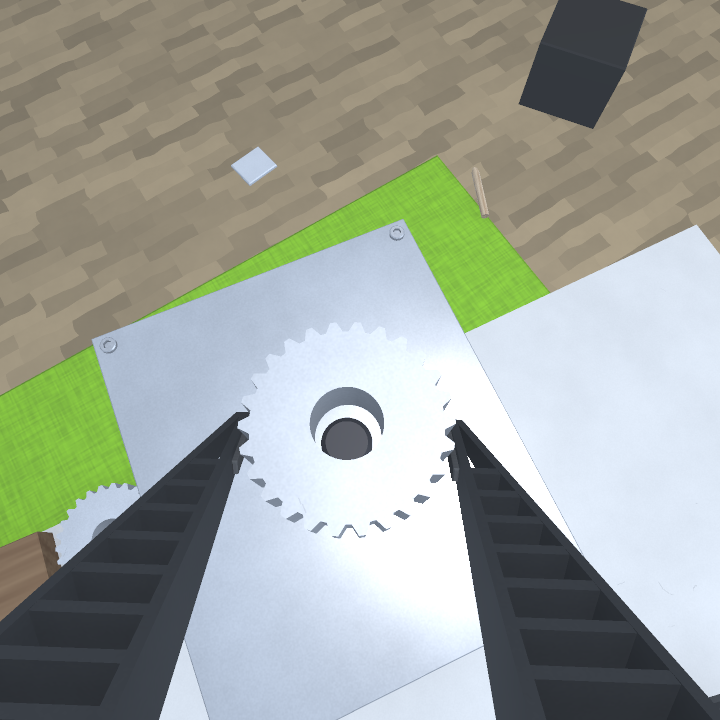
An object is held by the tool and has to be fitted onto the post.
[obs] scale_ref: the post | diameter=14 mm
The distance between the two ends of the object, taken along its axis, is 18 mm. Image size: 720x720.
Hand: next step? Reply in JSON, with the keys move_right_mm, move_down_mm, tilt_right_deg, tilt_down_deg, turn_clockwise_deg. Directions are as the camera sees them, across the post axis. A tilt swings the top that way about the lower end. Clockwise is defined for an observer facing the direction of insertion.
{"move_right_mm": -0.4, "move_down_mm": 1.3, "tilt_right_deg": 0, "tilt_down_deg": 0, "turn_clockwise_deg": 0}
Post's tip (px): [346, 442]
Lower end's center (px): [348, 437]
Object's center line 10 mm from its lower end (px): [347, 429]
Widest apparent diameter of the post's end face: 42 px
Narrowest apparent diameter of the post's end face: 42 px
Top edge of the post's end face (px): [346, 421]
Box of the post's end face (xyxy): [325, 421, 367, 463]
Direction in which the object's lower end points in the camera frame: [0.00, 0.32, 0.95]
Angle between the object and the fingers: 45 degrees
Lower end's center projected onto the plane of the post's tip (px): [348, 437]
